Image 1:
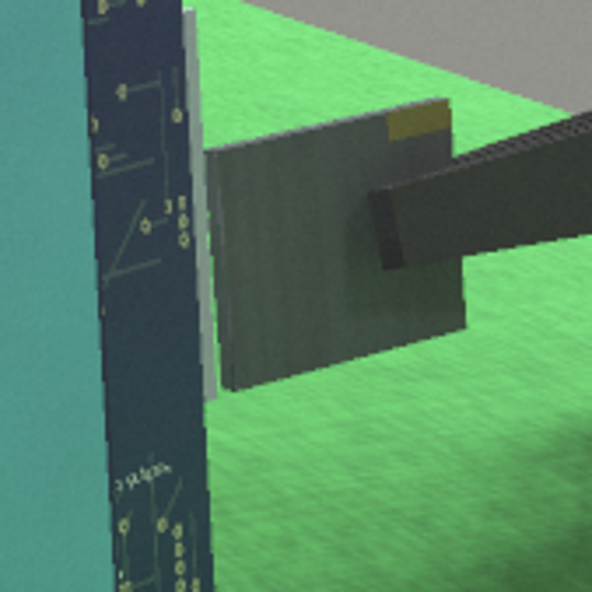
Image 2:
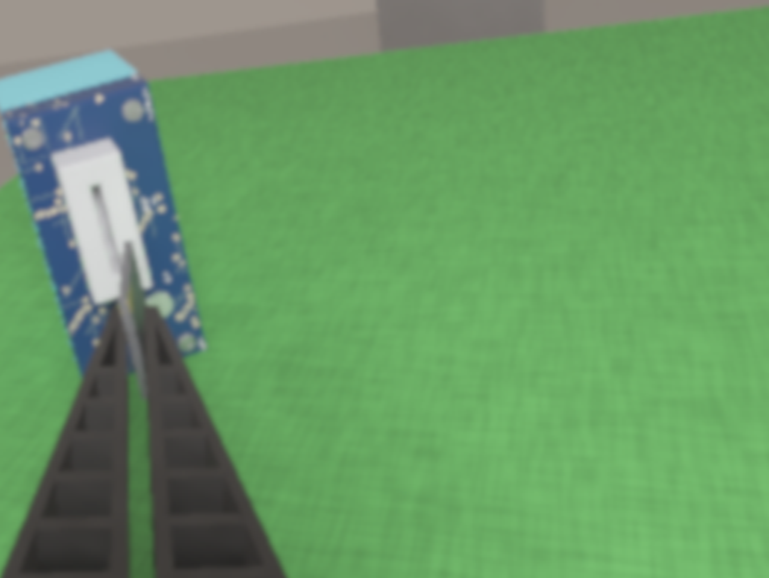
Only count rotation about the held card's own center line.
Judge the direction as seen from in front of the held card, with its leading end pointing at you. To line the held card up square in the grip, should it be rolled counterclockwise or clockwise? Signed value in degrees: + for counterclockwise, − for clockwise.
11
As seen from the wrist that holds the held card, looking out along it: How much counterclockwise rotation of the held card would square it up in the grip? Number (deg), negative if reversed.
-11
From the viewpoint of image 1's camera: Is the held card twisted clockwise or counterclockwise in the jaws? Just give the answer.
Clockwise
